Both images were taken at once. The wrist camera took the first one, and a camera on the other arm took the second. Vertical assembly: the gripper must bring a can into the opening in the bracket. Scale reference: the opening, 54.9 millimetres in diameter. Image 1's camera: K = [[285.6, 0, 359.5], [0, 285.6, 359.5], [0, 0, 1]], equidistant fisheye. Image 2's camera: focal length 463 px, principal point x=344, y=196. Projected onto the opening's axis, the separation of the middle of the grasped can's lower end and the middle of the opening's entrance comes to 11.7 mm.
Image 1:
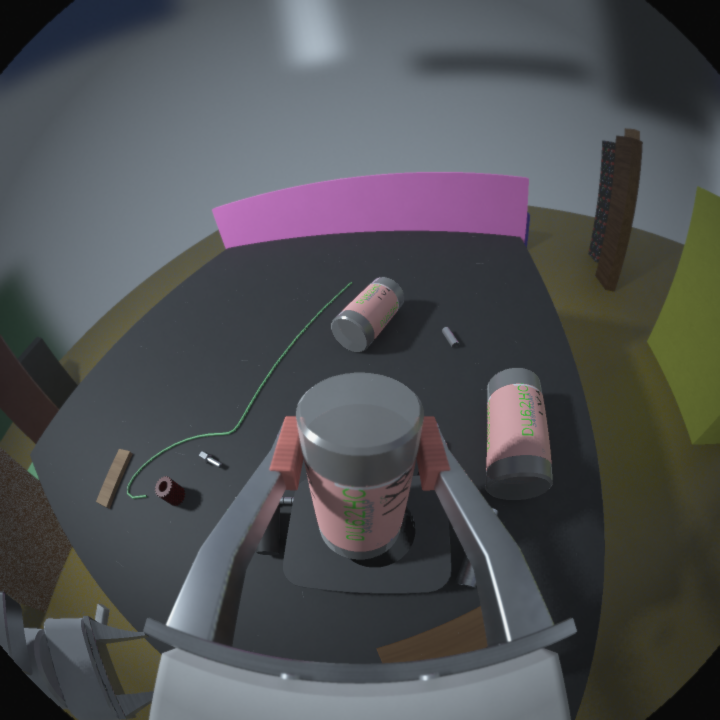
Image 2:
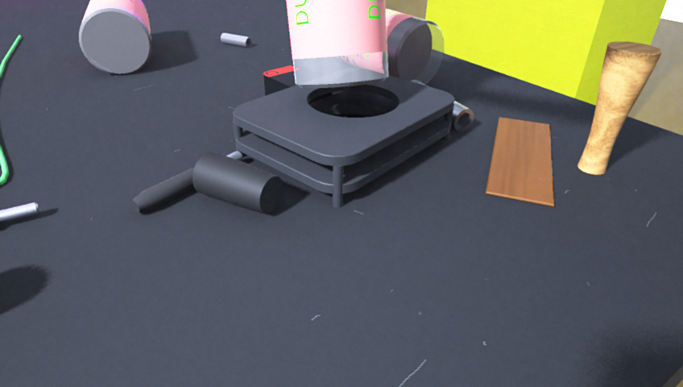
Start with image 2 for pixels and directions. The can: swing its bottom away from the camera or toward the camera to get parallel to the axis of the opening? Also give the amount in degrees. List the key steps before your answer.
If it were straight, the can would be seen about 71° from end-on
It's seen about 86° from end-on
Its back end leans 86 - 71 = 15° away from the camera, so its bottom points toward the camera
So: away, 15°

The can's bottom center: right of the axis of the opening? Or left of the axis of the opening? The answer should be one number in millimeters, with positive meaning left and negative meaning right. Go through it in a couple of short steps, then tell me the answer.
Bottom at x=342, y=83, opening at x=353, y=99
Gap along the axis ≈ 11.7 mm
Pushed straight in, it lands at x=341, y=102
Its miss has a component of 11.1 px left
Scale that way ≈ 1.71 px/mm
Offset = 11.1 / 1.71 = 6.5 mm
So: 6.5

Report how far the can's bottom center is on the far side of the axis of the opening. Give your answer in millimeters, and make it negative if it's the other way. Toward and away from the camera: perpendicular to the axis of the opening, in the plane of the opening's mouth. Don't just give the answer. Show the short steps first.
Image 2: bottom at x=342, y=83, opening at x=353, y=99
Image 1: bottom at x=360, y=524, opening at x=375, y=530
Let g be the gap along the axis, d the offset away from image 2's camera, and s the offset to the right in image 2
s ≈ -6.5 mm
In image 2 it looks 8.6 mm out along the axis: 0.93 g + 0.36 d = 8.6
In image 1 it looks -7.6 mm across the axis (right is positive): 0.97 d + 0.23 s = -7.6
Solving: g = 11.7 mm, d = -6.3 mm
So: -6.3
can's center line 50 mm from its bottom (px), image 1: x=360, y=481
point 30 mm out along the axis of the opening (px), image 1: x=370, y=519
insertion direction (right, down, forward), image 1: [0.15, 0.72, 0.67]
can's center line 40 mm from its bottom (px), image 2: x=336, y=7
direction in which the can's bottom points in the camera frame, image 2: [0.08, 0.95, 0.31]
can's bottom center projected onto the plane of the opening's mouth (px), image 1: x=362, y=528

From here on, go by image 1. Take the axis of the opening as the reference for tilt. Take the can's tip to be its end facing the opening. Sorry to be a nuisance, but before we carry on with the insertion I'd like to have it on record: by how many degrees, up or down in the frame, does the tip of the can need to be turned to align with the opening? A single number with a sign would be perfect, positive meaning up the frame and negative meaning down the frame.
+14°

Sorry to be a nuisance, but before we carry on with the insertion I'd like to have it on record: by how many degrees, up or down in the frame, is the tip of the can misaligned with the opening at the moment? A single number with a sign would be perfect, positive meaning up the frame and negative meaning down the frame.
-14°
